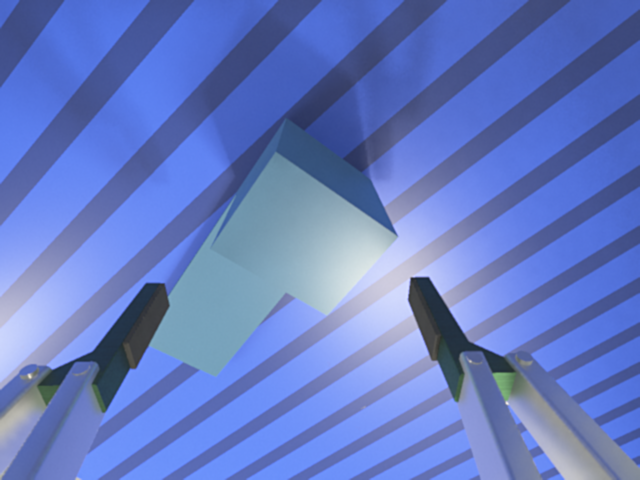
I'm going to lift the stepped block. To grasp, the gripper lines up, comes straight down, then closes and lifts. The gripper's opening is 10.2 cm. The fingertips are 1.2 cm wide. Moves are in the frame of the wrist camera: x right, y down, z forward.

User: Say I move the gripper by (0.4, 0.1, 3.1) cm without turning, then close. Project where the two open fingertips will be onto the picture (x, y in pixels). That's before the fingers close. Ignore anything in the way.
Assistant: (200, 287) and (401, 283)

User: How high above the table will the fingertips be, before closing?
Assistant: 2.6 cm

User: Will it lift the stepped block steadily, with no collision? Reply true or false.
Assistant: false

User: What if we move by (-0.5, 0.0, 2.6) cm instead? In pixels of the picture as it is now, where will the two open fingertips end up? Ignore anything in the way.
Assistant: (178, 286) and (386, 282)

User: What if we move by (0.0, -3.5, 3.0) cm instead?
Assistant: (192, 216) and (395, 212)

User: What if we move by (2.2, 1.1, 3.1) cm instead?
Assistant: (235, 307) and (437, 302)

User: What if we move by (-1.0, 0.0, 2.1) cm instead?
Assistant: (165, 288) and (378, 283)
